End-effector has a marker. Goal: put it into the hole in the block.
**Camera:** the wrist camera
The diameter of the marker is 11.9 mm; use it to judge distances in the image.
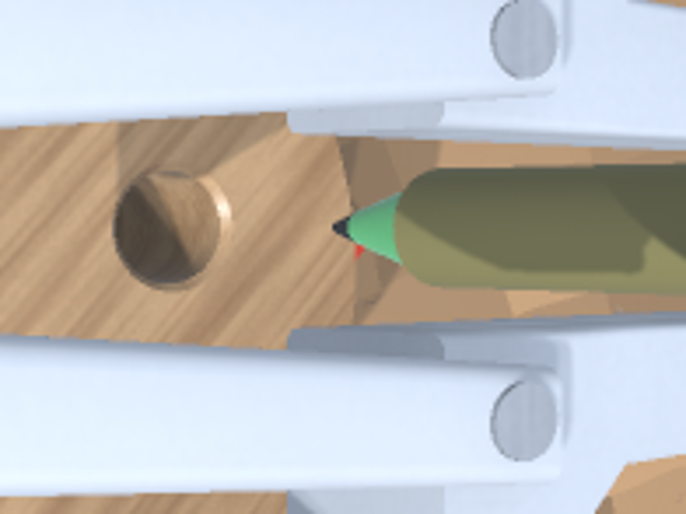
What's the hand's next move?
It's lined up and straight, so push it straight in.
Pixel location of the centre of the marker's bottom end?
[337, 227]
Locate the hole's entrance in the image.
[173, 227]
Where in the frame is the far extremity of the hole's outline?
[224, 227]
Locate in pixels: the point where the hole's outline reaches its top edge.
[173, 170]
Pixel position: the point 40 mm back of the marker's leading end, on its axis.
[597, 228]
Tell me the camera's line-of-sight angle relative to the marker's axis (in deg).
35°
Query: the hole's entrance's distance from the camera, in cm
25.1 cm
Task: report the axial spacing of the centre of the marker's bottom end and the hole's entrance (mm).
30.6 mm
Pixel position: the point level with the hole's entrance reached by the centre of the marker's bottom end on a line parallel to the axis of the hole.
[174, 227]
